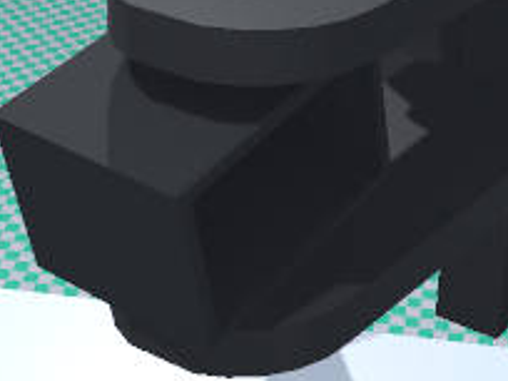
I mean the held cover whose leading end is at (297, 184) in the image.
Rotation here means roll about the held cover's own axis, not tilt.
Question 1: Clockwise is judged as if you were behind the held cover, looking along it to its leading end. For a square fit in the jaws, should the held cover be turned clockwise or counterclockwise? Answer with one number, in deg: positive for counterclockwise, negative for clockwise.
+15
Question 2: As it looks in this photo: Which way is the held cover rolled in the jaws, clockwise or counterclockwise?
Counterclockwise
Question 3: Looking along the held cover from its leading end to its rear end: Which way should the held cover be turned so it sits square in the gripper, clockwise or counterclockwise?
Clockwise
